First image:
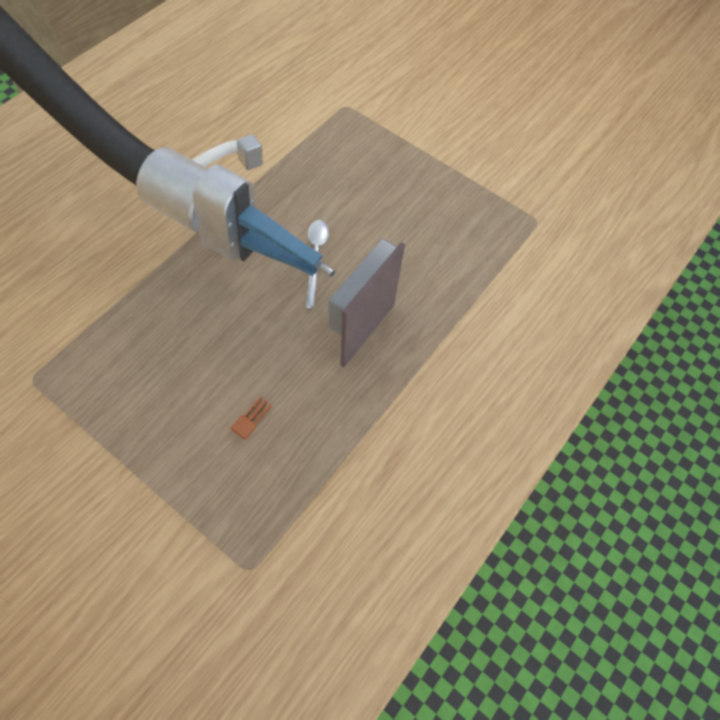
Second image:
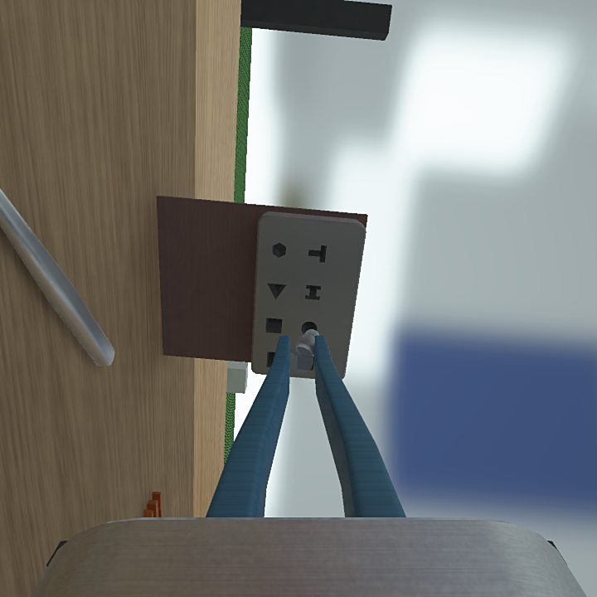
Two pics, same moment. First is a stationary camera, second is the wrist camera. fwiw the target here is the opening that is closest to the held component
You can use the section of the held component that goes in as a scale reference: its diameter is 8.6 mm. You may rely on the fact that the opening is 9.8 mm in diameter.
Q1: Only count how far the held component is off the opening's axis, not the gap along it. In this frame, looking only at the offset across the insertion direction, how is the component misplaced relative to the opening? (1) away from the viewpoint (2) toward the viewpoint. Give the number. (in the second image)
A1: 2
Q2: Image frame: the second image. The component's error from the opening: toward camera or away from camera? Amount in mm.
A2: Toward camera, 6.7 mm.
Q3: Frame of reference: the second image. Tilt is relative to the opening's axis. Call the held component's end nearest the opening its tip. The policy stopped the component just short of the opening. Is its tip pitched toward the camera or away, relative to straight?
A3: Its tip is pitched away from the camera.
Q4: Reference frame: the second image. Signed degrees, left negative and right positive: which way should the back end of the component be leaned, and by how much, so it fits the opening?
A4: +9°
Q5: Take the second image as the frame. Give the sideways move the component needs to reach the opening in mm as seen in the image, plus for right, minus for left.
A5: -1.4 mm
